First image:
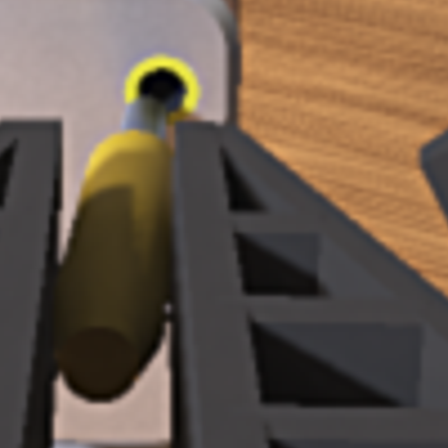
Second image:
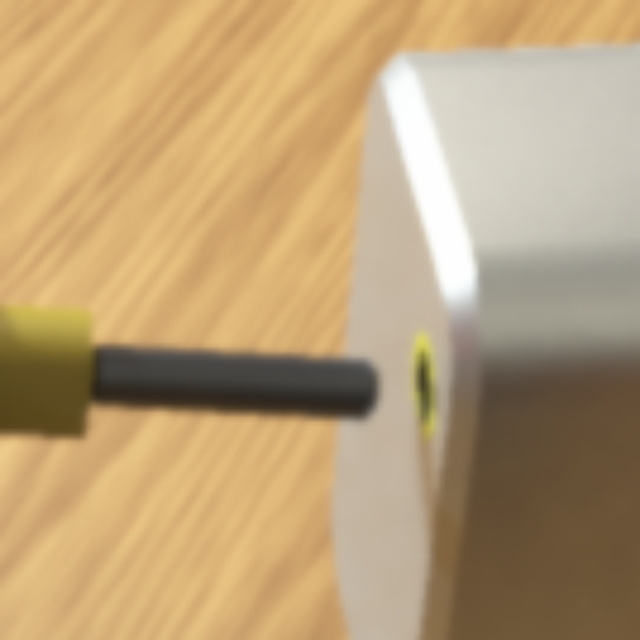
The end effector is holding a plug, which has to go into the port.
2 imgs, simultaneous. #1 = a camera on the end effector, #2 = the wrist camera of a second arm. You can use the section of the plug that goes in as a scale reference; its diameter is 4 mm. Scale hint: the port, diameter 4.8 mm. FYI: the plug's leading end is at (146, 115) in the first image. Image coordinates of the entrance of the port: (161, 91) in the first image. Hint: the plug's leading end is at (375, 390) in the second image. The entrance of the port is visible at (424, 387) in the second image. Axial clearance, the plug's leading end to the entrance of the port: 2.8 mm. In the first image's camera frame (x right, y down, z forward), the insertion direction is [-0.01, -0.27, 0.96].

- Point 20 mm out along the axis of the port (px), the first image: (164, 178)
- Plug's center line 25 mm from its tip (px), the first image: (129, 205)
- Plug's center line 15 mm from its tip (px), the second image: (135, 377)
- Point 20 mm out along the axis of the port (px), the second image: (101, 405)
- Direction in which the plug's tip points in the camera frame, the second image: [0.99, 0.05, 0.13]
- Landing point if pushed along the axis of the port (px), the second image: (418, 388)
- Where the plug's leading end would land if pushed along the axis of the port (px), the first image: (146, 104)
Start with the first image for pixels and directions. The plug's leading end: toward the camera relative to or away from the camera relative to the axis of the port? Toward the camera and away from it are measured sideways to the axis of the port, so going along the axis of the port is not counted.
Away
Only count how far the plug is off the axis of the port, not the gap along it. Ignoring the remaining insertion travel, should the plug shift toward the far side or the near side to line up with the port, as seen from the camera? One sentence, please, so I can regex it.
It should shift toward the near side.
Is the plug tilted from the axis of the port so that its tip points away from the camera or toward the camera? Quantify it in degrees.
Away, 5°
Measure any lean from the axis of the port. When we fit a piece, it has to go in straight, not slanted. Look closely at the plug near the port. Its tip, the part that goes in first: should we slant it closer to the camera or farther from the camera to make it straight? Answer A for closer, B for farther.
A
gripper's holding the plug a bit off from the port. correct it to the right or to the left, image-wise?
to the right
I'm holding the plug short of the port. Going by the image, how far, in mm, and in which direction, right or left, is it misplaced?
1.5 mm, left
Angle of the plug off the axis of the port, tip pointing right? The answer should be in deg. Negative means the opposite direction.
3
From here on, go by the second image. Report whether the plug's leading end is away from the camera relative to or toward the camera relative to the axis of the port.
Away
